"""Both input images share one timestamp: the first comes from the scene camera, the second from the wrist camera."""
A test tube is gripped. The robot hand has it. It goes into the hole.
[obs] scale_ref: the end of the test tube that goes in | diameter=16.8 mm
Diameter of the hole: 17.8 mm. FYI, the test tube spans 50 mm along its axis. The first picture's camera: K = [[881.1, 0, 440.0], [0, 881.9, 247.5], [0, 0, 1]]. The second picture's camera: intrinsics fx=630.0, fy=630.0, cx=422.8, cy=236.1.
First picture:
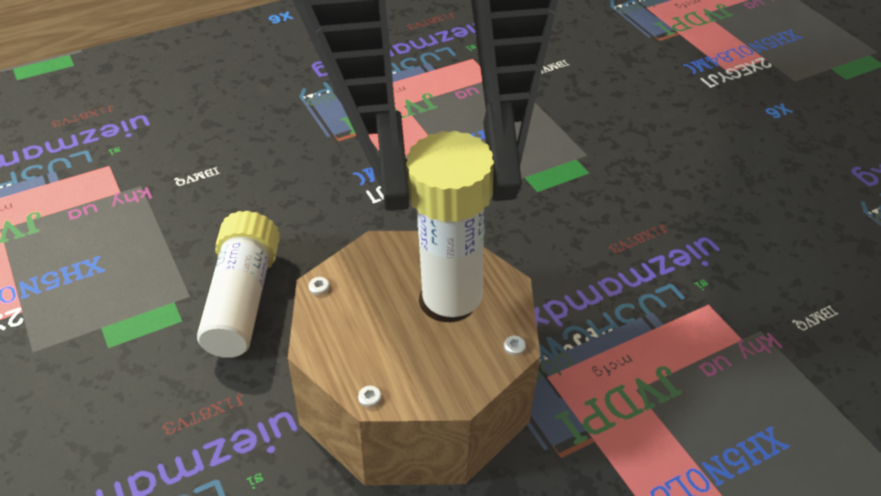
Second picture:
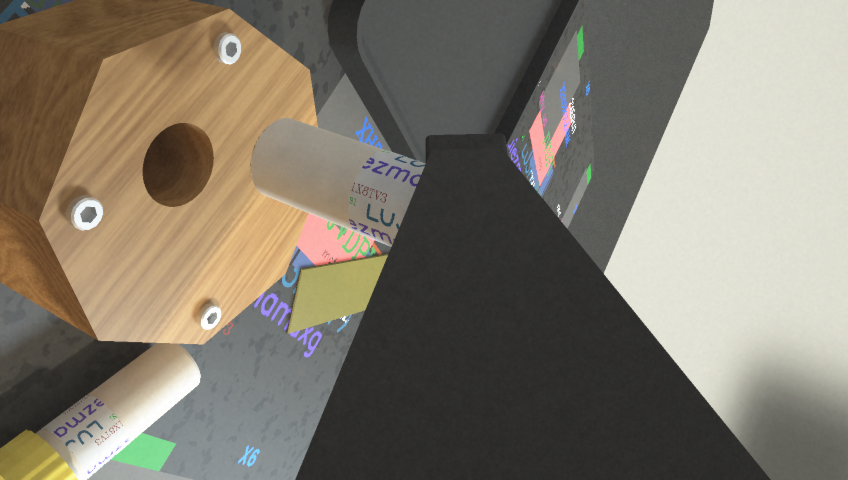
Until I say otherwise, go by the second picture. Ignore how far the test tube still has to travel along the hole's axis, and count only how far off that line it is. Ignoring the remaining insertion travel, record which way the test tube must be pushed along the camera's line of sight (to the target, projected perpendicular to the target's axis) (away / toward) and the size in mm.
Toward, 8.5 mm
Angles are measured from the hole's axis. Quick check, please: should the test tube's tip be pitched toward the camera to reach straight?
No
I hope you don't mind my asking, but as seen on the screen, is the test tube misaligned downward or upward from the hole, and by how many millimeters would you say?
Upward, 8.4 mm
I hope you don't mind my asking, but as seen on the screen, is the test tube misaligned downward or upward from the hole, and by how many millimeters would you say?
Upward, 8.4 mm
